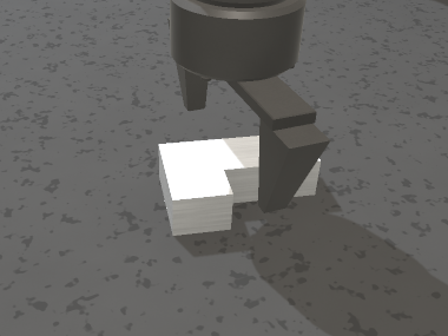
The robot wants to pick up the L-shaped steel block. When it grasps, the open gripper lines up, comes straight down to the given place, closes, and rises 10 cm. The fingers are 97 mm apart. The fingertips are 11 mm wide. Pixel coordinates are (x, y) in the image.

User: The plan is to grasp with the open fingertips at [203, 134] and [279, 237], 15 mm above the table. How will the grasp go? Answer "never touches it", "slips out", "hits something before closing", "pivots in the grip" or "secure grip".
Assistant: secure grip
